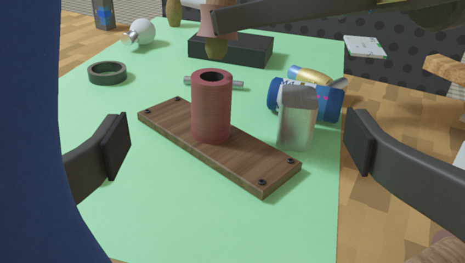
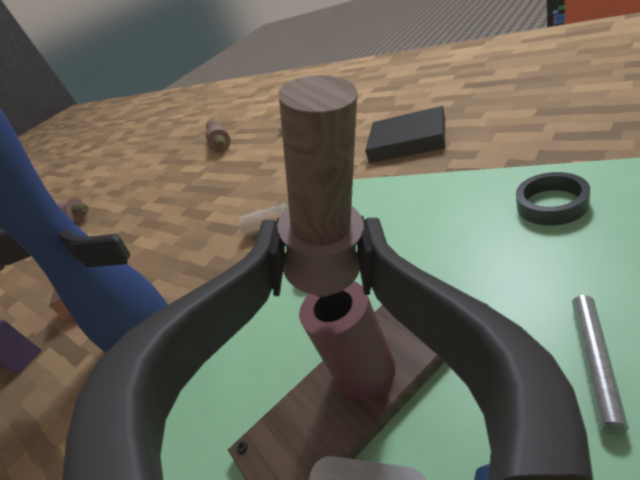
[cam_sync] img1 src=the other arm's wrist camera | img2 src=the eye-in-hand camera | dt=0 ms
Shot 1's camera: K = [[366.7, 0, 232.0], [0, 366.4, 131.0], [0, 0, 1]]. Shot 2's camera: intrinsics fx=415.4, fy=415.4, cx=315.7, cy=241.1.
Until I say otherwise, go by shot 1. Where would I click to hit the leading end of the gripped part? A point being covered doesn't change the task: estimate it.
(215, 58)
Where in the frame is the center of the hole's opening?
(211, 76)
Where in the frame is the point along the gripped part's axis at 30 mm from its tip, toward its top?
(220, 6)
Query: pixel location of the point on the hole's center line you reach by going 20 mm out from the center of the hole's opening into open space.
(212, 45)
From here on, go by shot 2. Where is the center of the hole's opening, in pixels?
(332, 305)
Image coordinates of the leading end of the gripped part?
(321, 287)
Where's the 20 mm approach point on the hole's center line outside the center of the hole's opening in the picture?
(313, 266)
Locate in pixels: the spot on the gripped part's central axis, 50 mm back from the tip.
(319, 166)
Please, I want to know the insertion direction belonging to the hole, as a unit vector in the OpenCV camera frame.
[0.34, 0.74, 0.58]
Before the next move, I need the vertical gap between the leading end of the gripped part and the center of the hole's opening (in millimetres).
11.6 mm
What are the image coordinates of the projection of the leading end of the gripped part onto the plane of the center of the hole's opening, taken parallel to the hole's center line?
(332, 309)
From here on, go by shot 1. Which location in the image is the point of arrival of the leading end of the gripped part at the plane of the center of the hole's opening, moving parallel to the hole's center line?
(214, 76)
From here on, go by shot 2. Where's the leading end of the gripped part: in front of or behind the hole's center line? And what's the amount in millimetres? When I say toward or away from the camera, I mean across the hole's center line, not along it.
In front, 1.7 mm
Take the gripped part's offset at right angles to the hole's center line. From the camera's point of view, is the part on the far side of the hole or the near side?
The near side
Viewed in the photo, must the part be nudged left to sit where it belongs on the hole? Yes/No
No
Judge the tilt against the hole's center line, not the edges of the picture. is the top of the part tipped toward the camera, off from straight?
yes
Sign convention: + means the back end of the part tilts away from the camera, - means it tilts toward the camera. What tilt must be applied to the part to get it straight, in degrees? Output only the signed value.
+12.8
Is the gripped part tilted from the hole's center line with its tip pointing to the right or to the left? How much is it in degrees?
Left, 15.5°
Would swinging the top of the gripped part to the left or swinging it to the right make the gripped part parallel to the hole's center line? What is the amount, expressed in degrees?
Left, 15.5°
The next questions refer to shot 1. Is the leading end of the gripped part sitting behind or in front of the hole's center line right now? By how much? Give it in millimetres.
Behind, 0.1 mm
